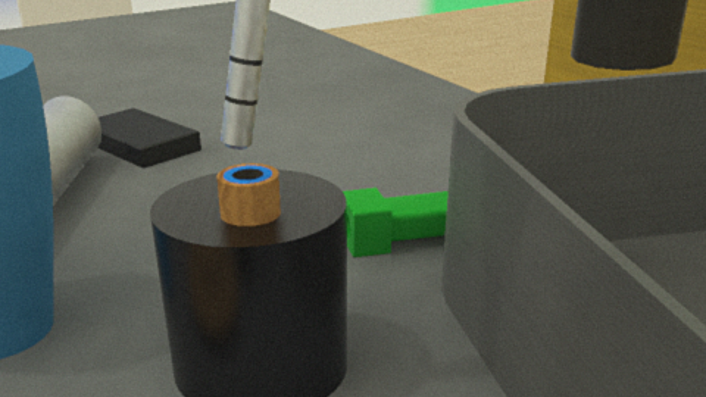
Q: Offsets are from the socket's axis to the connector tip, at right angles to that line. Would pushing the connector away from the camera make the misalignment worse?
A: No
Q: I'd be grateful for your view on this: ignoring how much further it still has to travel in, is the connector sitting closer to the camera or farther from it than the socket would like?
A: closer
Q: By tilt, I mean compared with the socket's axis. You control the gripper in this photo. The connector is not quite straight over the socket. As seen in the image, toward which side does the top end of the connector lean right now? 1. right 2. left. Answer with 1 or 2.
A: 1
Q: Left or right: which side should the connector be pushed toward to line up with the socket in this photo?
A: right
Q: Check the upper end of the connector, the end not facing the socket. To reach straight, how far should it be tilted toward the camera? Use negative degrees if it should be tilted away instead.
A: 3°
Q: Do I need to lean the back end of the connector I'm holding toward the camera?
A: Yes.
